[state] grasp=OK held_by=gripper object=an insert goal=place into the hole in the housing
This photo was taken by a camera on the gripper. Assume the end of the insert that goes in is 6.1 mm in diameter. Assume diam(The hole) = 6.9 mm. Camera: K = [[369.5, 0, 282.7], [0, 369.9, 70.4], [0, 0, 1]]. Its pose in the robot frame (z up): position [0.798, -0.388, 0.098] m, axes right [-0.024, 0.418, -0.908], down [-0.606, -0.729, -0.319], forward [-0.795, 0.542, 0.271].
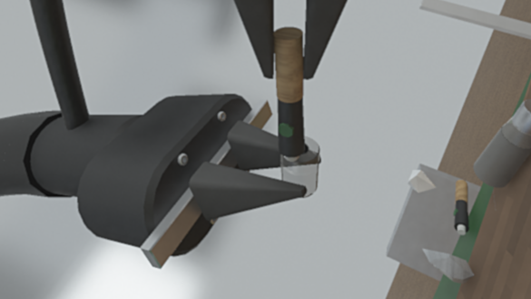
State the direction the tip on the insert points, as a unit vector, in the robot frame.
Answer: [-0.94, -0.32, -0.16]
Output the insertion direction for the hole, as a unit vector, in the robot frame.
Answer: [-0.94, -0.32, -0.13]
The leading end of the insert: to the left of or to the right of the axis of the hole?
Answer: left
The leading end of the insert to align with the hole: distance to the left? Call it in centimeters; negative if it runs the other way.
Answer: -0.4
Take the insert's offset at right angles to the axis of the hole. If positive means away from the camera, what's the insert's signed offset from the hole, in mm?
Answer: -5 mm
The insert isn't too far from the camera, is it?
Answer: No, it isn't.
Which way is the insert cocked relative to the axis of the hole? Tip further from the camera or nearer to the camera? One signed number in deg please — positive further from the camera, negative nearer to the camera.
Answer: 0
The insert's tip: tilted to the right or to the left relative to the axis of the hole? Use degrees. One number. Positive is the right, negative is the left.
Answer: 1
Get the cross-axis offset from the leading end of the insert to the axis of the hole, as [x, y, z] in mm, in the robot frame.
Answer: [-1.8, 5.8, -1.4]
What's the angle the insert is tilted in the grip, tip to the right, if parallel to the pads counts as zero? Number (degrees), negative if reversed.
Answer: 3
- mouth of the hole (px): (300, 148)
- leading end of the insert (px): (291, 156)
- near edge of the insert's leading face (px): (291, 161)
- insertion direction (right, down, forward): [0.01, 0.85, 0.53]
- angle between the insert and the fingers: 3°
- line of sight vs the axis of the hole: 46°
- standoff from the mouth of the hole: 0.0 cm
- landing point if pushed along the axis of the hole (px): (291, 156)
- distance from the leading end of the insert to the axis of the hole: 0.6 cm
